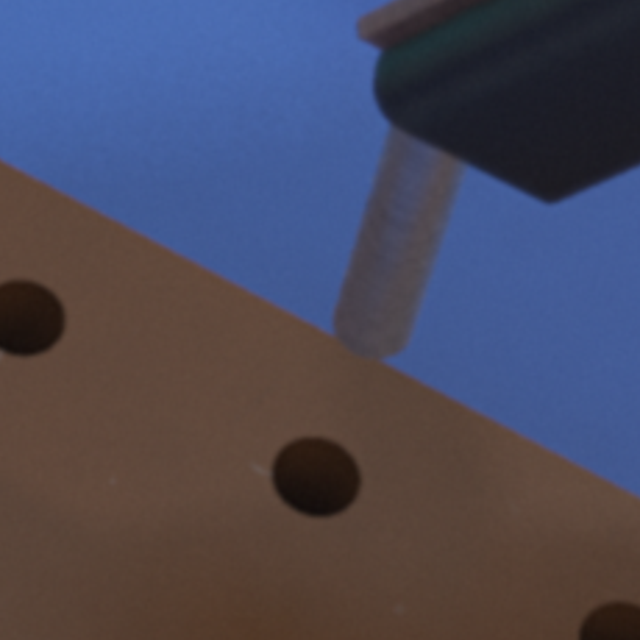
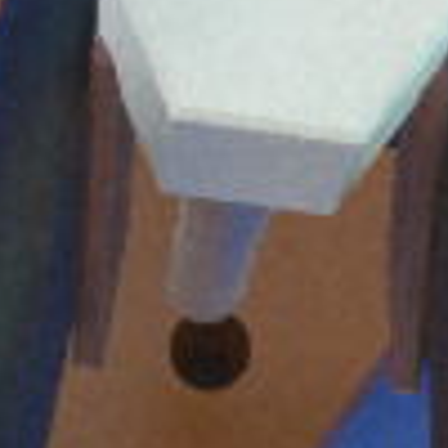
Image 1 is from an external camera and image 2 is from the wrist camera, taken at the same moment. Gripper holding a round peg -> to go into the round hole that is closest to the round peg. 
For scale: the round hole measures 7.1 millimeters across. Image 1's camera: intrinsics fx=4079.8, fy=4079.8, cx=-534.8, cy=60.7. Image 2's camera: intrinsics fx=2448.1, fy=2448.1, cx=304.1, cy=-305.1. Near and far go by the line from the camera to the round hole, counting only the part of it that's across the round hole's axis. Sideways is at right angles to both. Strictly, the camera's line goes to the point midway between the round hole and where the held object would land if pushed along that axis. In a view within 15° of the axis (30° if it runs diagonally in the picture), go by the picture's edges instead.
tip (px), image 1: (372, 324)
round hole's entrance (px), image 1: (316, 476)
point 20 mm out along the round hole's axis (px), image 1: (356, 363)
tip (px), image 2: (205, 283)
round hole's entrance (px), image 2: (210, 349)
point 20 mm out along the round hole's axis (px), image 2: (210, 302)
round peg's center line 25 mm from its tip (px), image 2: (225, 208)
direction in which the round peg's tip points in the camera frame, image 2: [-0.09, 0.42, 0.90]
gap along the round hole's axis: 27.2 mm
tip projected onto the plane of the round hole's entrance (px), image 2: (205, 348)
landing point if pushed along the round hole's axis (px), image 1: (316, 481)
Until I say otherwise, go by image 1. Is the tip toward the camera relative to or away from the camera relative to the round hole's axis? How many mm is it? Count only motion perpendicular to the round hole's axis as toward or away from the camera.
toward, 0.4 mm
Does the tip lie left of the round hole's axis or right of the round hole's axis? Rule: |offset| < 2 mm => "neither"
neither
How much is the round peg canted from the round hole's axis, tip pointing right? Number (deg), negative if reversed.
1
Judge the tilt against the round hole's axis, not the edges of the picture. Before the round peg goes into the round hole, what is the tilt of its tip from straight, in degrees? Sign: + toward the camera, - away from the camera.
+3°
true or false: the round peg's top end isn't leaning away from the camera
false
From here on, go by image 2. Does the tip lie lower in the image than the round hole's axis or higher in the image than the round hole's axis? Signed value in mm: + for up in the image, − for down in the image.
0.0
